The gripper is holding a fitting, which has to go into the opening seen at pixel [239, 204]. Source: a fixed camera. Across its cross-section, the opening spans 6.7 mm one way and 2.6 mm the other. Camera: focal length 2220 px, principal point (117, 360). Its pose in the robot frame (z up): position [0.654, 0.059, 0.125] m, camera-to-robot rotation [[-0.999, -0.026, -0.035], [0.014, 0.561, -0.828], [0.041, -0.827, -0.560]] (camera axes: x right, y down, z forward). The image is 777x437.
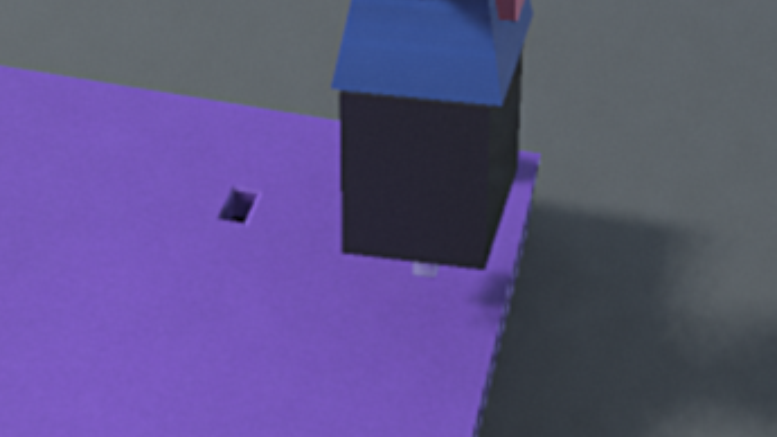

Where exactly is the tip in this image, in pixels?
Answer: (431, 259)

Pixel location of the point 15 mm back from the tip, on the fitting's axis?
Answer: (432, 128)

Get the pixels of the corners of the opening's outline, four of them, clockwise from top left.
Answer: (235, 187), (258, 191), (244, 222), (220, 218)

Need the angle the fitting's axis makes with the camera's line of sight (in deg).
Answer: 55 degrees

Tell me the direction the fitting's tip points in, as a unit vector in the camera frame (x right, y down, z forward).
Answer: [0.07, 0.79, 0.61]

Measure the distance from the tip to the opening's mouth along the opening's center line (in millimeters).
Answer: 3 mm

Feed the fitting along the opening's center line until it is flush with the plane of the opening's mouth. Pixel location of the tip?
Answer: (426, 288)

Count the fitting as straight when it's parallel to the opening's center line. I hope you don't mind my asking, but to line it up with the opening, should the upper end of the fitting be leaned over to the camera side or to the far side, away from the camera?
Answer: Far side

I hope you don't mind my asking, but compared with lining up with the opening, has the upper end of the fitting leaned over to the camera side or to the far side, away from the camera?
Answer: Camera side

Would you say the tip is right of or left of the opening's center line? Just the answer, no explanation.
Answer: Right

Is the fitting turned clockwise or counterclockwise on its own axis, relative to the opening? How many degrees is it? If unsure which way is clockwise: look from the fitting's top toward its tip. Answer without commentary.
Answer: Clockwise, 3 degrees

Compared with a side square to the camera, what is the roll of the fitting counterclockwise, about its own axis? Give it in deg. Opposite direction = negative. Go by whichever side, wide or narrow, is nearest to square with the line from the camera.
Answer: -11

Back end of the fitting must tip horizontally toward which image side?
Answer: Right

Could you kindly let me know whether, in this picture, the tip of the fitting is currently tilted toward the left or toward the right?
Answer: The tip is tilted toward the right.

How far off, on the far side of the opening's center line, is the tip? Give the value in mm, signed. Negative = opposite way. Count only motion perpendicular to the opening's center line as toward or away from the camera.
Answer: -13

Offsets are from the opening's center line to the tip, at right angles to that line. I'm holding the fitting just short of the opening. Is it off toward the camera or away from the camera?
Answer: It's off toward the camera.

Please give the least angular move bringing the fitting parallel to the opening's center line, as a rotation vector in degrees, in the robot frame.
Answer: [3, -7, 0]

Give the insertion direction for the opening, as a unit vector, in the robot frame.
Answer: [0.00, 0.00, -1.00]

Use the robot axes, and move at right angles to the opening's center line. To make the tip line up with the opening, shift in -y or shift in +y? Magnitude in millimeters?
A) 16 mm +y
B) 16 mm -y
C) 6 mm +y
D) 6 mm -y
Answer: B

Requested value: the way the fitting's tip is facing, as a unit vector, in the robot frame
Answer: [-0.12, -0.06, -0.99]

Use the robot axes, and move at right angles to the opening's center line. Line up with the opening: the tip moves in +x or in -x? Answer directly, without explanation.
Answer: +x

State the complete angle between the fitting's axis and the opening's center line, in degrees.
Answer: 7 degrees
